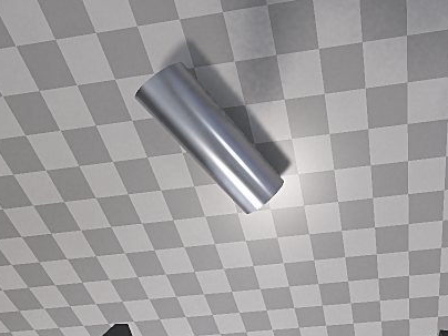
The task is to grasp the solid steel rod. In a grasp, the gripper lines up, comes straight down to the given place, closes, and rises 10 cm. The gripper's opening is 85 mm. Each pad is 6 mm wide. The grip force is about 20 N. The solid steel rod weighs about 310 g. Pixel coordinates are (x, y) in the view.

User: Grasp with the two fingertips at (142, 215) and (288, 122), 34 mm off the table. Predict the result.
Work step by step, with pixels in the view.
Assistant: Way in: clear.
Between the pads: nothing. They close 7 mm short of it.
Answer: The fingers miss it, and close on air.
